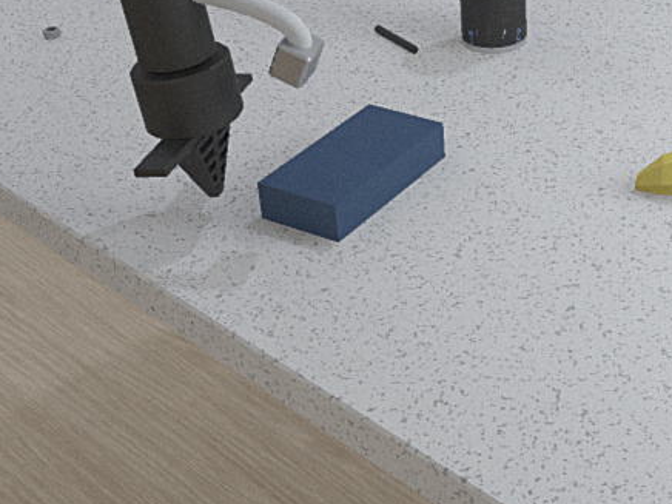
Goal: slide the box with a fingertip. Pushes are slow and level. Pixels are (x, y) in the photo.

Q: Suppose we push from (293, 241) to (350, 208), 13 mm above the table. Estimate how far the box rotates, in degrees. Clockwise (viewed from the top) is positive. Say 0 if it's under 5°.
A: -13
